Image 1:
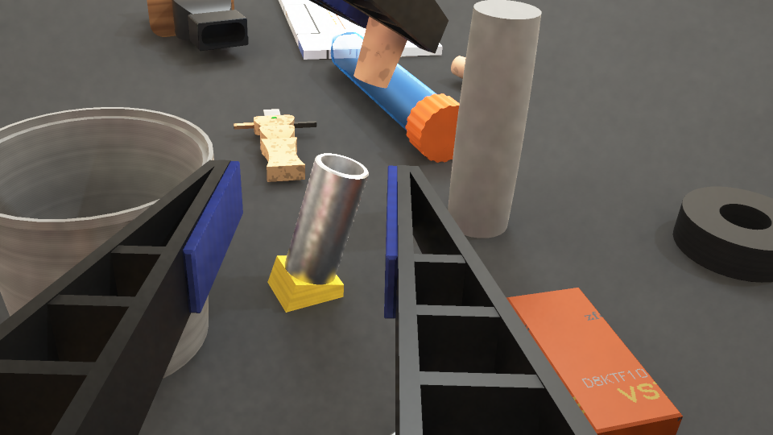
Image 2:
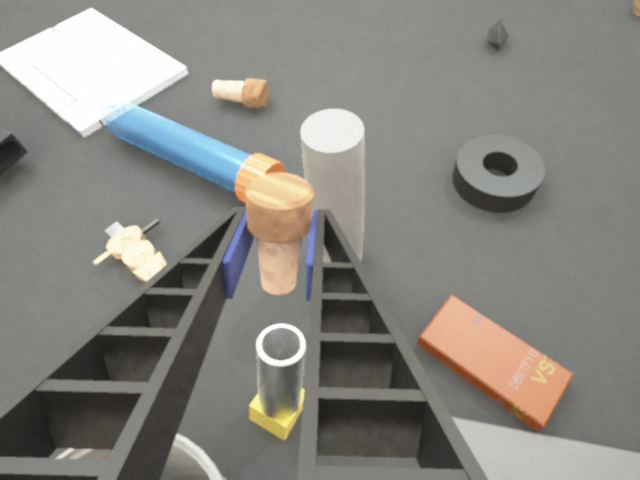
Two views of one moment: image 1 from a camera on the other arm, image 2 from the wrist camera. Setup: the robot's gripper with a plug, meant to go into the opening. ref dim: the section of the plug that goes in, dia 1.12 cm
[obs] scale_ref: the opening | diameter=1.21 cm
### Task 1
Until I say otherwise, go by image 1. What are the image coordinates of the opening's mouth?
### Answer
[342, 164]
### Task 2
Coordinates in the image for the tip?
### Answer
[370, 81]
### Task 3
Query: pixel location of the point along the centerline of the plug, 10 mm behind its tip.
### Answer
[383, 44]
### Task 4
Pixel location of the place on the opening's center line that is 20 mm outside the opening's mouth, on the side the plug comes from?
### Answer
[364, 94]
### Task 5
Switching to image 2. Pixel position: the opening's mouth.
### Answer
[281, 343]
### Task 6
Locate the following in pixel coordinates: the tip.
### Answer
[278, 282]
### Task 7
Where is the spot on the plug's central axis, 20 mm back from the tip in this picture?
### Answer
[279, 222]
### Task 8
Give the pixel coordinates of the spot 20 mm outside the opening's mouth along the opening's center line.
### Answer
[282, 300]
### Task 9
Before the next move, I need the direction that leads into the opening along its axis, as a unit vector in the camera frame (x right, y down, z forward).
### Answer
[-0.08, 0.74, 0.67]
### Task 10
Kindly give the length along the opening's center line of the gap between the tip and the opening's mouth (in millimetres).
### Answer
22.9
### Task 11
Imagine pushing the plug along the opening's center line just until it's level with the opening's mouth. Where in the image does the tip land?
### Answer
[277, 333]
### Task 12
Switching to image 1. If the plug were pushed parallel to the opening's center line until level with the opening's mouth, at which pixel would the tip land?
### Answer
[345, 160]
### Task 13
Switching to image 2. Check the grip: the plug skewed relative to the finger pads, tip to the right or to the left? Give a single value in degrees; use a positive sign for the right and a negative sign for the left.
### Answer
-3
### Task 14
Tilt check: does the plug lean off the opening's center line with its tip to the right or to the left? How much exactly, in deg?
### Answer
0 degrees
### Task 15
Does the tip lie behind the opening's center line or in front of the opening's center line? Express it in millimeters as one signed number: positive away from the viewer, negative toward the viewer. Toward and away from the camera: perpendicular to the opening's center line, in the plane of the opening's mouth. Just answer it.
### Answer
3.7
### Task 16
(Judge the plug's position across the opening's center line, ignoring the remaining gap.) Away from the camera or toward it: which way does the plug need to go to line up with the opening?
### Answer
toward
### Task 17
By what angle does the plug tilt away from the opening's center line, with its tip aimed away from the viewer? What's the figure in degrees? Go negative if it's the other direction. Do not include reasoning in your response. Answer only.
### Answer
-5
